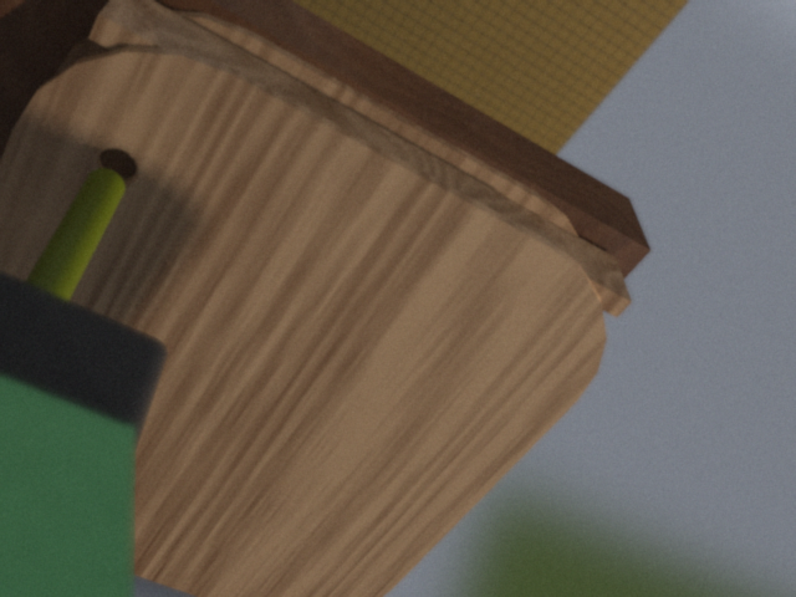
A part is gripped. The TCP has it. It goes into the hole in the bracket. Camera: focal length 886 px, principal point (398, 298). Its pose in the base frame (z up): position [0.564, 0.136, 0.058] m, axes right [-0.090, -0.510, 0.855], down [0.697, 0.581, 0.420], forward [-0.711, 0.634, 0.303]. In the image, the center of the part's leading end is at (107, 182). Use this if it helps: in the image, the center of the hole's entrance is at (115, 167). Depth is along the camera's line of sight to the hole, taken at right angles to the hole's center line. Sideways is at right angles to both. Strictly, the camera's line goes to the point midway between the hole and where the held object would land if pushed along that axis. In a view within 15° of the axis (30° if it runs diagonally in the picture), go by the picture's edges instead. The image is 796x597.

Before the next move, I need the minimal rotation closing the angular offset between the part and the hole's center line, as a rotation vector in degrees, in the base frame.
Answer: [0, 0, 0]
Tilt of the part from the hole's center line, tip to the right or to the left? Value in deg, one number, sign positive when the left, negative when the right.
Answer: 0
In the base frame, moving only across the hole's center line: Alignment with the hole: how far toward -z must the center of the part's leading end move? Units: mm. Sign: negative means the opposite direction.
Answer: 0
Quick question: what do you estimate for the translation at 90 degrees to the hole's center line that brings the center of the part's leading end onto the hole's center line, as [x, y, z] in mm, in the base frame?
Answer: [0.0, 0.0, 0.0]
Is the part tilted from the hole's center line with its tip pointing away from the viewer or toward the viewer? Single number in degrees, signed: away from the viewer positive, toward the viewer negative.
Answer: 0
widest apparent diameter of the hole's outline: 42 px
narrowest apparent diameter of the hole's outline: 33 px
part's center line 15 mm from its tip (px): (65, 257)
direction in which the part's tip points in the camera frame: [0.00, -0.59, 0.81]
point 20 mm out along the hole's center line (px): (60, 266)
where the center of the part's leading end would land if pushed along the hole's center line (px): (115, 167)
